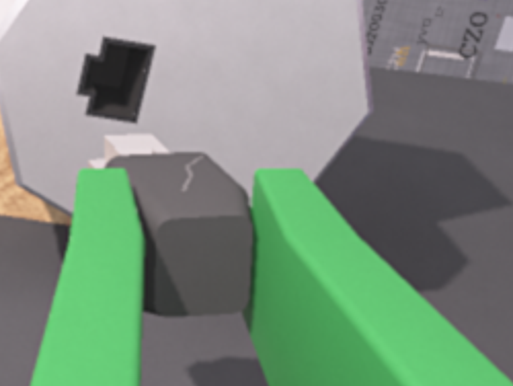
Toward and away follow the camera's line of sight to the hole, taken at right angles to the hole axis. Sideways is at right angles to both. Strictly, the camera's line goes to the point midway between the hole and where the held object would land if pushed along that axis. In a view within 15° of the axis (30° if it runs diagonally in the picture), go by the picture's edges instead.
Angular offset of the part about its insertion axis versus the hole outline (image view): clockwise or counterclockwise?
counterclockwise

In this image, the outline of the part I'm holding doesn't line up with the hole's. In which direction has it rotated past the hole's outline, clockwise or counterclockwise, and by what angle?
Counterclockwise, 10°.

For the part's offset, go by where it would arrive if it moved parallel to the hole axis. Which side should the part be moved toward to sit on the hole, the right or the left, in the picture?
right

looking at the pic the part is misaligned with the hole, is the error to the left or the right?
to the left

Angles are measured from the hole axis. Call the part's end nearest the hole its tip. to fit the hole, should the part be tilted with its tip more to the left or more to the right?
right

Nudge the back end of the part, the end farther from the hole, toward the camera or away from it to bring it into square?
Away from it
